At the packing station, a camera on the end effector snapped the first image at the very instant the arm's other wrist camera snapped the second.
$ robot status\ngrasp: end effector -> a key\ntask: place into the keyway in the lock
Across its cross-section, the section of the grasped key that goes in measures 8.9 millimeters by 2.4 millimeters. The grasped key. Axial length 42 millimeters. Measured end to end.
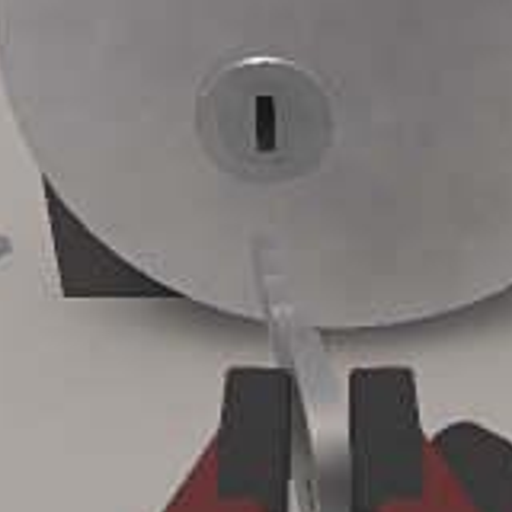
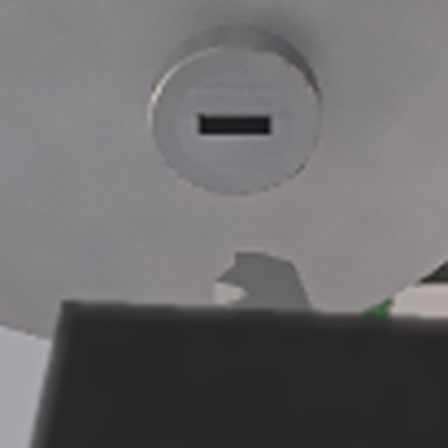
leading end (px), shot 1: [260, 241]
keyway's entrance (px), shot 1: [265, 124]
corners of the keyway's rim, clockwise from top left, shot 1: [255, 96], [274, 96], [275, 150], [257, 151]
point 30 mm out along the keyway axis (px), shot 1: [264, 234]
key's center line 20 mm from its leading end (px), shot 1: [291, 359]
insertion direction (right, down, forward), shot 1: [-0.05, -0.43, 0.90]
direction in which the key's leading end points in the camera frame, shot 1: [-0.22, -0.54, 0.81]
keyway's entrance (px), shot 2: [234, 124]
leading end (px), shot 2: [247, 262]
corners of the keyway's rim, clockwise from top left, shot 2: [197, 113], [272, 115], [271, 135], [197, 133]
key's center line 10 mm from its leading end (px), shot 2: [261, 305]
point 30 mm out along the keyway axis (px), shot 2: [232, 263]
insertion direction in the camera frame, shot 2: [-0.01, -0.61, 0.79]
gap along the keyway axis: 29 mm
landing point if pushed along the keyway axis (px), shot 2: [246, 128]
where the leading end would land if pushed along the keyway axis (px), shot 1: [262, 133]

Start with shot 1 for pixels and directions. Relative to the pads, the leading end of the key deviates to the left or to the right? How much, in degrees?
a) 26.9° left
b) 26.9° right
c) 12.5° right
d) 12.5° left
d

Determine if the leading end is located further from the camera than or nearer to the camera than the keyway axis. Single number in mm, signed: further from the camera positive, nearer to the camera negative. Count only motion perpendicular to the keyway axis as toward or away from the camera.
2

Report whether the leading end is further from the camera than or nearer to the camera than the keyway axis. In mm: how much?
2 mm further

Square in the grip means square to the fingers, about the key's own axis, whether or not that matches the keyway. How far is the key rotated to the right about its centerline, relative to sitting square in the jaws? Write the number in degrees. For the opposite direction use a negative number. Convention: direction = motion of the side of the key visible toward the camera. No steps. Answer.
1.1

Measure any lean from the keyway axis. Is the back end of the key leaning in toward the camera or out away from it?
away

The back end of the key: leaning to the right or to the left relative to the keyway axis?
right

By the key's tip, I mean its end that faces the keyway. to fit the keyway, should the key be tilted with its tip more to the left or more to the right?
right
